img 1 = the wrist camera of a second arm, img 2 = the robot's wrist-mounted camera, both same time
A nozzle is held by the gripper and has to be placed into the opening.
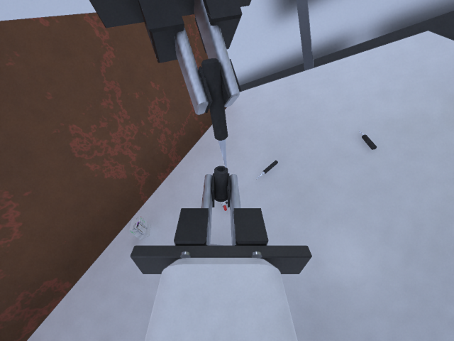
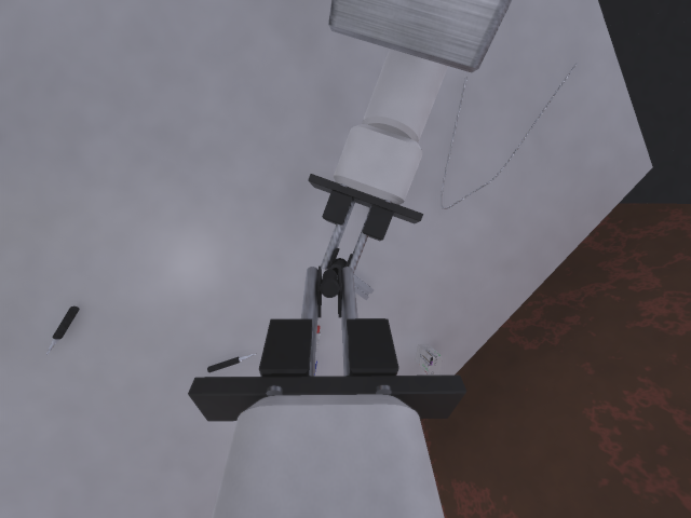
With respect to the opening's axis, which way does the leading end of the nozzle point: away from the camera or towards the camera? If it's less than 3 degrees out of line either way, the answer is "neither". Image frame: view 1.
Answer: Away
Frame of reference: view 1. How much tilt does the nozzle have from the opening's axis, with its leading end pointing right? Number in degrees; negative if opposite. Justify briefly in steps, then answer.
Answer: Leading end at (225, 166)
50 mm back along its center line: (215, 98)
If it were straight, that would be at (227, 94)
The difference has a component of 11.7 px left
At about 1.75 px/mm, that's 11.7 / 1.75 = 6.7 mm
Its tail end leans asin(6.7 / 50) = 8° that way, so its leading end points right
So: 8
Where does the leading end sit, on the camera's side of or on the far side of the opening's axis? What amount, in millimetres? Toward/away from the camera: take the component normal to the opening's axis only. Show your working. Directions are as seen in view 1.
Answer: View 1: leading end at (225, 166), opening at (221, 169)
View 2: leading end at (329, 271), opening at (335, 271)
Let g be the gap along the axis, d the offset away from view 1's camera, and s the offset to the right in view 1
s ≈ 3.6 mm
In view 1 it looks 1.9 mm out along the axis: 0.83 g + 0.56 d - 0.01 s = 1.9
In view 2 it looks 2.5 mm out along the axis: 0.22 g + 0.93 d + 0.31 s = 2.5
Solving: g = 1.6 mm, d = 1.1 mm
So: 1.1 mm to the far side
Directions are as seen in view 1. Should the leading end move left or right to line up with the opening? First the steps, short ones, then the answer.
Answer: Leading end at (225, 166), opening at (221, 169)
Gap along the axis ≈ 1.6 mm
Pushed straight in, it lands at (225, 168)
Its miss has a component of 4.8 px right
Scale that way ≈ 1.33 px/mm
Offset = 4.8 / 1.33 = 3.6 mm
So: Left
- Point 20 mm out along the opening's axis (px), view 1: (221, 145)
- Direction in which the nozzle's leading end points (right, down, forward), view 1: [0.14, 0.76, 0.64]
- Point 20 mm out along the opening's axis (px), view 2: (330, 276)
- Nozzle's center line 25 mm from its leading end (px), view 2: (329, 276)
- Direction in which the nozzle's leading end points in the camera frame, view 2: [-0.03, -0.05, 1.00]
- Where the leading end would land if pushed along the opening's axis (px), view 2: (330, 271)
